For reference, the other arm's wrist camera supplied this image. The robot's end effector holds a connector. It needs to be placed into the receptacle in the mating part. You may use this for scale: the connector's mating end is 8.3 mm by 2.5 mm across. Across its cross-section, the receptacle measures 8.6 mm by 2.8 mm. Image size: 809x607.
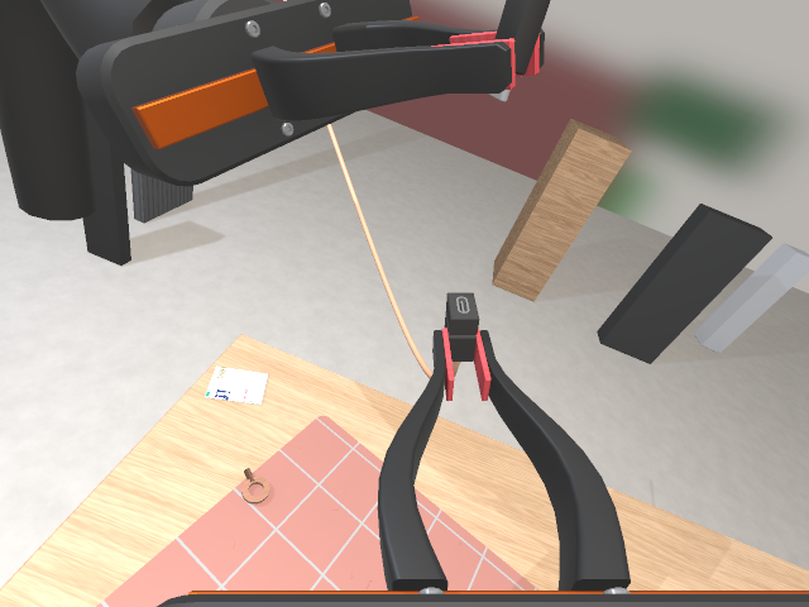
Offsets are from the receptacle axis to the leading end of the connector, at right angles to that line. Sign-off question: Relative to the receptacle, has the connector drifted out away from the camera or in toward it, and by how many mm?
Out away from the camera, 5.3 mm
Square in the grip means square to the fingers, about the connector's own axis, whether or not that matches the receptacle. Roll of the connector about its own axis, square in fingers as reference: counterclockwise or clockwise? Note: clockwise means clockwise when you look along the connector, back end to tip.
Clockwise
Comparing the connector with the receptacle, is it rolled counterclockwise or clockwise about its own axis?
Counterclockwise
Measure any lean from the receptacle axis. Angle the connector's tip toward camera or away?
away
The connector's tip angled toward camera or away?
toward
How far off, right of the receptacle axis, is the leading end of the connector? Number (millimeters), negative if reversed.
2.9
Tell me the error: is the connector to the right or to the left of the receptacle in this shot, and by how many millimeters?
To the right, 2.9 millimeters
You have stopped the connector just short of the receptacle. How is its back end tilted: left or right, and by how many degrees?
Right, 12°
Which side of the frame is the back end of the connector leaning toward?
Right
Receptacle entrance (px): [462, 304]
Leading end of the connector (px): [496, 97]
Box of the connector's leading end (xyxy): [487, 93, 506, 101]
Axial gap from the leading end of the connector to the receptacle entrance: 69.9 mm
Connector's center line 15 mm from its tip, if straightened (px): [505, 33]
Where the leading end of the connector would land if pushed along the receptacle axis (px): [471, 297]
